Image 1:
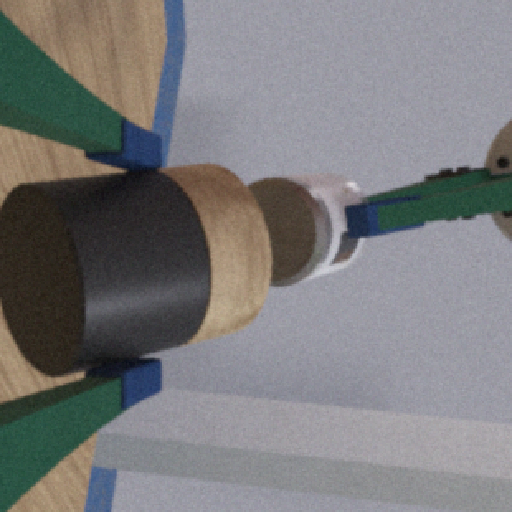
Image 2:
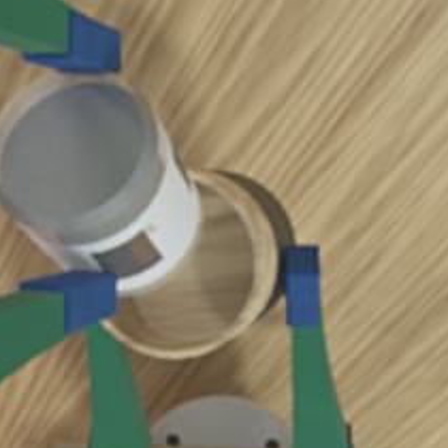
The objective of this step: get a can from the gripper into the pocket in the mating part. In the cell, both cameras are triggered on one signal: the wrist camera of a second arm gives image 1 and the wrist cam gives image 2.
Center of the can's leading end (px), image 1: [271, 233]
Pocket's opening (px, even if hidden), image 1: [213, 248]
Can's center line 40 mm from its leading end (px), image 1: [326, 222]
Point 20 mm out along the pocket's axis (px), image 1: [272, 238]
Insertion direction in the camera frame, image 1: [-0.83, 0.15, -0.53]
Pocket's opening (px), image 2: [168, 263]
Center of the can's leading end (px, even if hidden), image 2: [128, 225]
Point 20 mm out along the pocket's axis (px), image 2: [142, 270]
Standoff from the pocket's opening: 28.3 mm
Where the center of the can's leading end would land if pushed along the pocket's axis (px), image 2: [165, 220]
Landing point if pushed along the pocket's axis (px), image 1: [190, 247]
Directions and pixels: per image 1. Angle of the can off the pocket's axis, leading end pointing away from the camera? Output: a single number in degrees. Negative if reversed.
-22
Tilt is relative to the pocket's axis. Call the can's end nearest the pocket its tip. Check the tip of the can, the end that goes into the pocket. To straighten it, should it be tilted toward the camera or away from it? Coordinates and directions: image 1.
Away from it
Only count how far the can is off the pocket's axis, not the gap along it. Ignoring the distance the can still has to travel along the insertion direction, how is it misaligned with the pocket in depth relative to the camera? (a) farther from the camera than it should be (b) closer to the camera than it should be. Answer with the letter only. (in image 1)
a
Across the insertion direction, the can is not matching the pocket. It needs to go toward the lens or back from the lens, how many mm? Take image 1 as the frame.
Toward the lens, 9.7 mm.
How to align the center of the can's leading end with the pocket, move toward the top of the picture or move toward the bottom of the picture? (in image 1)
Down
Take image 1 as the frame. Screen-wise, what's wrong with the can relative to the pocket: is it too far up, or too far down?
It's too far up on the screen.
